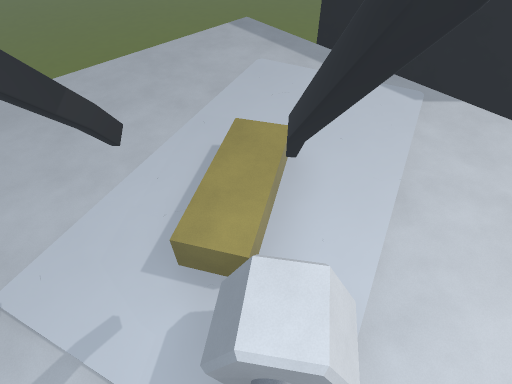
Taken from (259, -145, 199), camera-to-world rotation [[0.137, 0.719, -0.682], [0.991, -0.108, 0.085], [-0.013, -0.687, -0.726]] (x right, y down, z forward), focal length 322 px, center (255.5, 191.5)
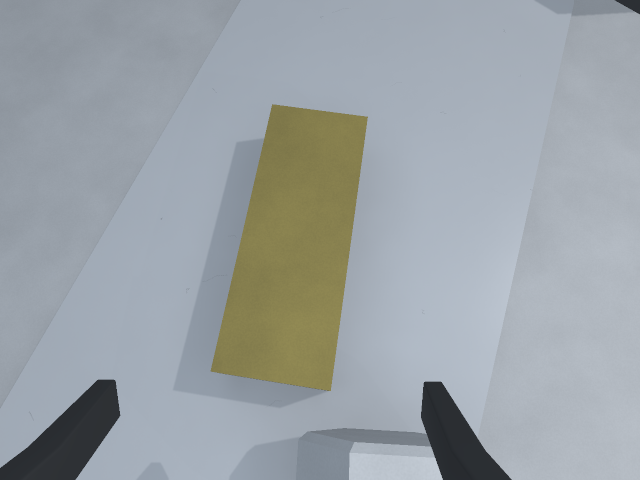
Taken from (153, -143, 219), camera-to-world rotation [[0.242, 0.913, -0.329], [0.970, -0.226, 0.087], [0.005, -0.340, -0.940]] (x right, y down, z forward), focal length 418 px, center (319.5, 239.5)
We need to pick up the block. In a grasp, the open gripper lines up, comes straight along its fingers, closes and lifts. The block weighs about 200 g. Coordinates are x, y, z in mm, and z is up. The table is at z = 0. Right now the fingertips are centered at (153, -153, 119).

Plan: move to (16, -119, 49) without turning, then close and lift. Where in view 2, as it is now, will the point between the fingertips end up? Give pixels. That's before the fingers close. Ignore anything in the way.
(298, 93)

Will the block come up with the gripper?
No

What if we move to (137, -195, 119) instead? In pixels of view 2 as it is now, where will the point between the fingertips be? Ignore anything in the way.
(75, 378)

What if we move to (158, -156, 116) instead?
(263, 428)

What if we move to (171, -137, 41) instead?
(343, 435)
